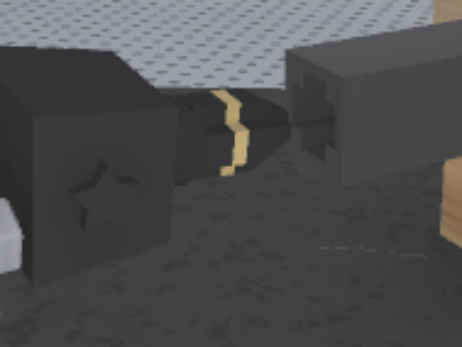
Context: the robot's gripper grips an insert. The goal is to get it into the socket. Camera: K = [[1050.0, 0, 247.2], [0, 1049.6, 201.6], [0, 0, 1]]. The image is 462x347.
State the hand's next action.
Tilt the insert's tail end 3° toward the bottom of the picture and 3° away from the viewer, pivoting on its tip. Roll it 5° anticlockwise, as seen from its tail end. Then slide it straight in.

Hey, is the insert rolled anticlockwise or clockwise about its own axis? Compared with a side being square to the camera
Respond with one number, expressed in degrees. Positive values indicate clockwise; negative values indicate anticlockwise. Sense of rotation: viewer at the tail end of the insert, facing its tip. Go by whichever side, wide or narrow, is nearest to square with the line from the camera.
26

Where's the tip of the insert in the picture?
(283, 124)

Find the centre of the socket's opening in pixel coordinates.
(312, 116)

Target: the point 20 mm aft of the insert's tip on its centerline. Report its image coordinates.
(181, 138)

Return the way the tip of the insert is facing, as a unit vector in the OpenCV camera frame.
[0.87, -0.15, 0.47]

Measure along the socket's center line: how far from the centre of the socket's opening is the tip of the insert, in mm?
6.2 mm

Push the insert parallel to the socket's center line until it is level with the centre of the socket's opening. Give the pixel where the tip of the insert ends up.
(312, 118)
